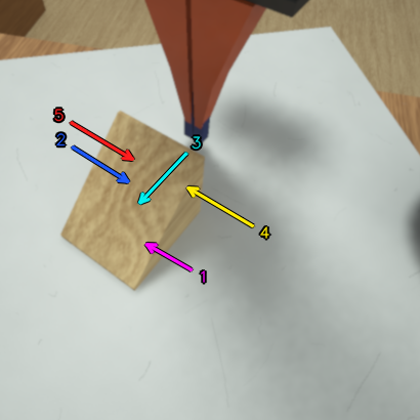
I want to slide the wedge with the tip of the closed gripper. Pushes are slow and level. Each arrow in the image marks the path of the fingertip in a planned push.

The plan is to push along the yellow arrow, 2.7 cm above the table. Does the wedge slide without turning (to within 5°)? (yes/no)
no
